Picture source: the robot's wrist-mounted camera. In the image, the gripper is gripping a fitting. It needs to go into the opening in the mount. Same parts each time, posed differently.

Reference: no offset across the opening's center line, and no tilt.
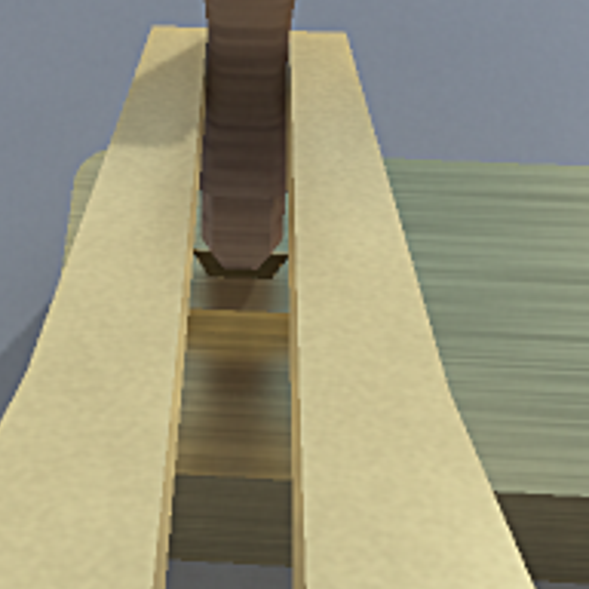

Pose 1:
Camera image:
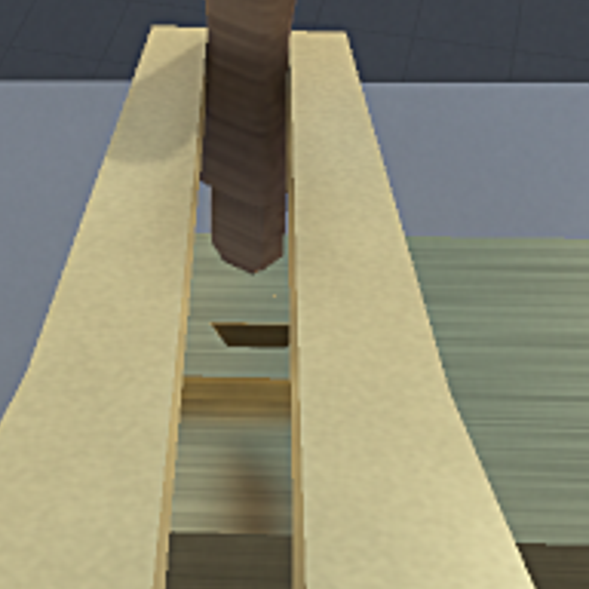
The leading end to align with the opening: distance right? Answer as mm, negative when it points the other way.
1.8

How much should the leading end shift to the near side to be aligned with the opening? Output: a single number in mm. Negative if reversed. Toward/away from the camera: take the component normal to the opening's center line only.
-1.5

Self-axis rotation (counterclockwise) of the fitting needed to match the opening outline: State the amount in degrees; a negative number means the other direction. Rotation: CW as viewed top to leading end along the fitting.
27

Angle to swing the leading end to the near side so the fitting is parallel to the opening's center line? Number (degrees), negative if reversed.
6
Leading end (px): [240, 263]
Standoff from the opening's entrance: 15.3 mm

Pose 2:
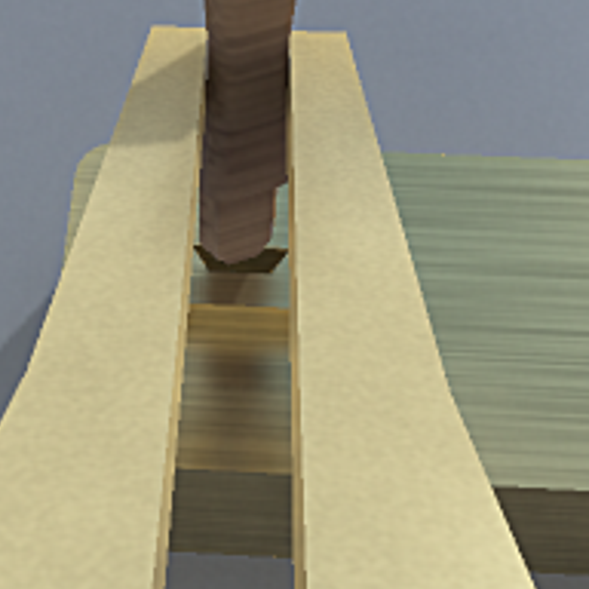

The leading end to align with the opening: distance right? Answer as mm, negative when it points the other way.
0.0

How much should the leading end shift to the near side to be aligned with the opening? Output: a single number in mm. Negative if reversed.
0.2

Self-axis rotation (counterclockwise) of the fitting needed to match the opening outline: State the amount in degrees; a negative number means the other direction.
-23

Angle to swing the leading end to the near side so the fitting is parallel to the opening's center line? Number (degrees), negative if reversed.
1
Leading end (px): [240, 255]
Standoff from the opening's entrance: 0.4 mm
